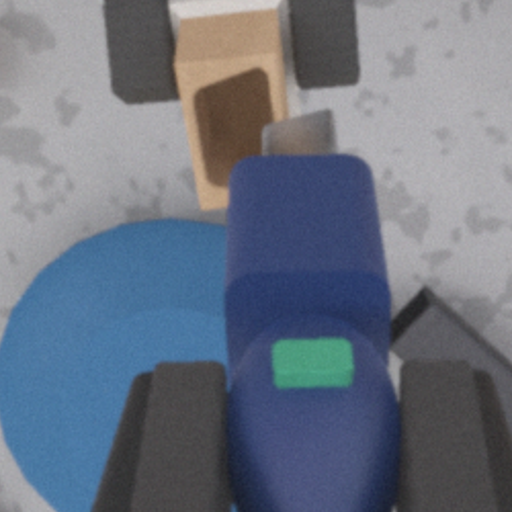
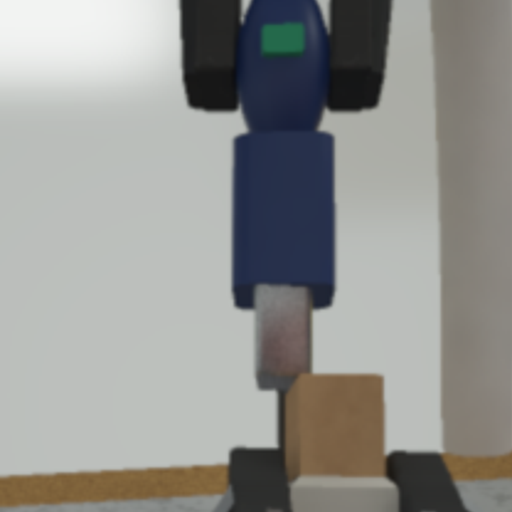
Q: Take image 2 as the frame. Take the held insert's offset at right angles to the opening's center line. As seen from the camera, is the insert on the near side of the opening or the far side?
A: far

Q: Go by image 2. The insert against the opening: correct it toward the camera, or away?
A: toward the camera

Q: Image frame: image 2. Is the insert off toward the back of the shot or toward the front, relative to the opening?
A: Toward the back

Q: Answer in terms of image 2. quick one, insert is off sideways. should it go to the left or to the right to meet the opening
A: to the right

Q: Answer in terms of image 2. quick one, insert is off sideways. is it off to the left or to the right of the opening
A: to the left

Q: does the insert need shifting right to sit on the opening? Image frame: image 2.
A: yes
